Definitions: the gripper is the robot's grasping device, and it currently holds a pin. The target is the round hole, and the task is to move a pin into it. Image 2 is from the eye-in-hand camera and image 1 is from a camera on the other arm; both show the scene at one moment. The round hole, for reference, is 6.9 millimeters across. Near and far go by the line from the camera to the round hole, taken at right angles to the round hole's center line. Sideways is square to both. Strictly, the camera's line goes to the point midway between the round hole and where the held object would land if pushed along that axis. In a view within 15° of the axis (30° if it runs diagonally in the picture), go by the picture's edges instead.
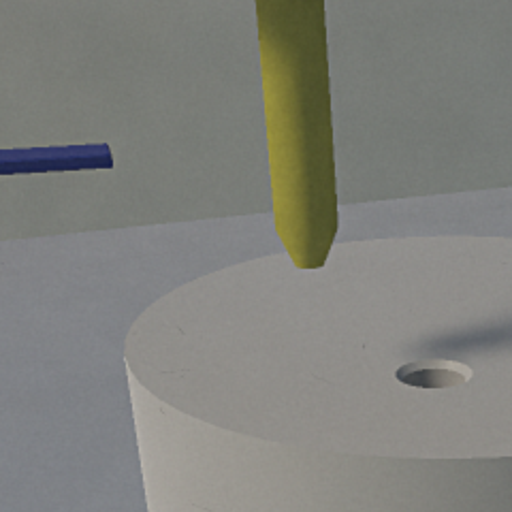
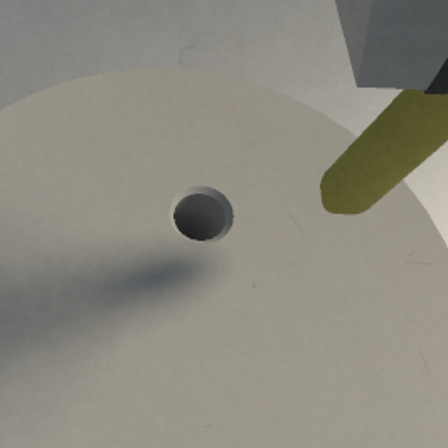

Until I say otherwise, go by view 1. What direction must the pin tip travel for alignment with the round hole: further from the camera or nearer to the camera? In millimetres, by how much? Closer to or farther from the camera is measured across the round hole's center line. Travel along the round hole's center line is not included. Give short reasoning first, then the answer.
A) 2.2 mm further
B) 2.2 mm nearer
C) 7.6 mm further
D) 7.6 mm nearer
View 1: tip at (309, 265), round hole at (434, 373)
View 2: tip at (334, 202), round hole at (201, 214)
Let g be the gap along the axis, d the offset away from view 1's camera, and s the offset to the right in view 1
s ≈ -12.7 mm
In view 1 it looks 11.4 mm out along the axis: 0.93 g + 0.37 d + 0.02 s = 11.4
In view 2 it looks 8.4 mm out along the axis: 0.49 g - 0.79 d - 0.35 s = 8.4
Solving: g = 11.6 mm, d = 2.2 mm
Answer: B
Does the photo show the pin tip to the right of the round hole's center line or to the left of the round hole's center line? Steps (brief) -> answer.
Tip at (309, 265), round hole at (434, 373)
Gap along the axis ≈ 11.6 mm
Pushed straight in, it lands at (317, 369)
Its miss has a component of 116.7 px to the left
Scale that way ≈ 9.23 px/mm
Offset = 116.7 / 9.23 = 12.6 mm
Answer: left
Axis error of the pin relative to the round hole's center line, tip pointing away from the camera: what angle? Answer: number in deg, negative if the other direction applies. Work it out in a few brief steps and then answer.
Tip at (309, 265)
20 mm back along its center line: (294, 60)
If it were straight, that would be at (295, 61)
The difference has a component of 1.7 px further from the camera
At about 1.56 px/mm, that's 1.7 / 1.56 = 1.1 mm
Its tail end leans asin(1.1 / 20) = 3° that way, so its tip points nearer to the camera
Answer: -3
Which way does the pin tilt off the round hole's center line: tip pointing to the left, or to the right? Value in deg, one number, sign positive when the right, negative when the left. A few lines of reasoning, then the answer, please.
Tip at (309, 265)
20 mm back along its center line: (294, 60)
If it were straight, that would be at (295, 61)
The difference has a component of 1.6 px to the left
At about 10.43 px/mm, that's 1.6 / 10.43 = 0.2 mm
Its tail end leans asin(0.2 / 20) = 1° that way, so its tip points to the right
Answer: 1
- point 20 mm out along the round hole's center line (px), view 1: (430, 186)
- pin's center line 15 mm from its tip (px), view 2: (396, 143)
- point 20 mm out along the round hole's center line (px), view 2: (251, 135)
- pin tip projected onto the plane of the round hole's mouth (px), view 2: (297, 242)
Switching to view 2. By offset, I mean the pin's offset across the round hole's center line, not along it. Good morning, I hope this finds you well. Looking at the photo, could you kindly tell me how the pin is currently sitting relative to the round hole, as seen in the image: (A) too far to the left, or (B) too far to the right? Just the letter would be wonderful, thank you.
B
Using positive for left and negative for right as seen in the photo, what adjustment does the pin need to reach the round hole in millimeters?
+12.1 mm
